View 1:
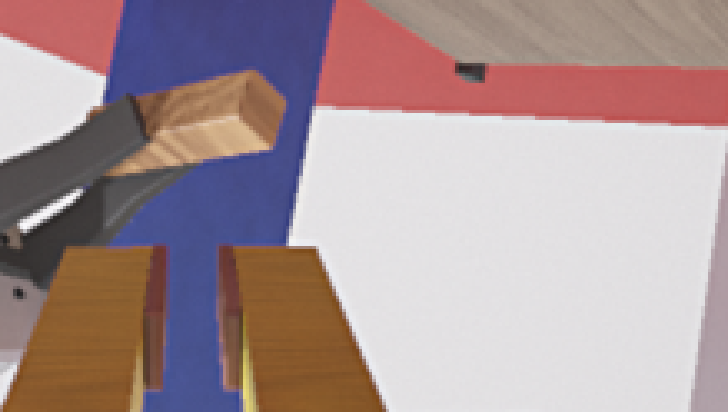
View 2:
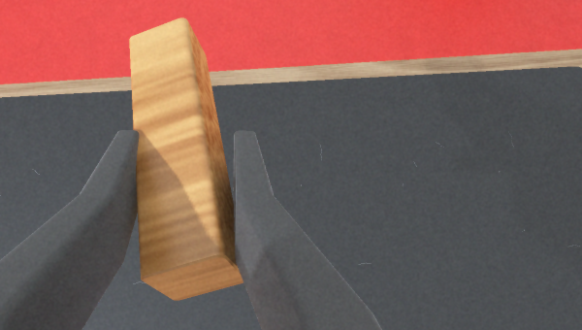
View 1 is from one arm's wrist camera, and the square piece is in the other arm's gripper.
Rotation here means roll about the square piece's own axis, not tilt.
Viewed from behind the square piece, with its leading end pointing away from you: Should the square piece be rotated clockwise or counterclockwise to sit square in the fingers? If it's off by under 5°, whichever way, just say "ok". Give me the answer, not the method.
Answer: Clockwise

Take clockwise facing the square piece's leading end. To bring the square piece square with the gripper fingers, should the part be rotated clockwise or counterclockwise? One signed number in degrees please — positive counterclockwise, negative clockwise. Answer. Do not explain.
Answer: 19

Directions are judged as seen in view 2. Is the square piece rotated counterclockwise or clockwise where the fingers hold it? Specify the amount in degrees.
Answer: 19° counterclockwise

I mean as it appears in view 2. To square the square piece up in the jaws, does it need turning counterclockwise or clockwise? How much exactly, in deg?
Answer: 19° clockwise
